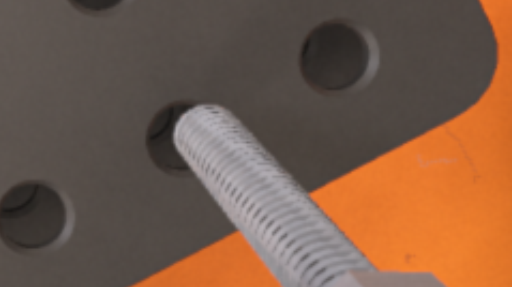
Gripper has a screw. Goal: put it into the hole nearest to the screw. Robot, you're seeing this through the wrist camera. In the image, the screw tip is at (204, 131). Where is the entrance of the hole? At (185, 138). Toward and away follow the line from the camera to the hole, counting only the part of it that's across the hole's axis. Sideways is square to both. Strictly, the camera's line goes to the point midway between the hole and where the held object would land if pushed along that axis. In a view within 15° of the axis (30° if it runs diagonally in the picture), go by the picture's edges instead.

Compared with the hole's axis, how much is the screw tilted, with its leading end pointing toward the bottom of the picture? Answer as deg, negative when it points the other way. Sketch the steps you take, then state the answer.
Leading end at (204, 131)
30 mm back along its center line: (326, 274)
If it were straight, that would be at (335, 209)
The difference has a component of 60.6 px toward the bottom of the picture
At about 10.56 px/mm, that's 60.6 / 10.56 = 5.7 mm
Its tail end leans asin(5.7 / 30) = 11° that way, so its leading end points toward the top of the picture
So: -11
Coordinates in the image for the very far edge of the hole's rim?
(214, 156)
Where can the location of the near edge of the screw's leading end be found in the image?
(180, 117)
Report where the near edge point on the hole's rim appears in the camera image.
(157, 121)
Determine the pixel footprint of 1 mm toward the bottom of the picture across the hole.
7.8
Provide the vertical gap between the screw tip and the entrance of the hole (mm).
4.0 mm
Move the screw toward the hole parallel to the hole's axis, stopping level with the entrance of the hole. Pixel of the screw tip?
(191, 124)
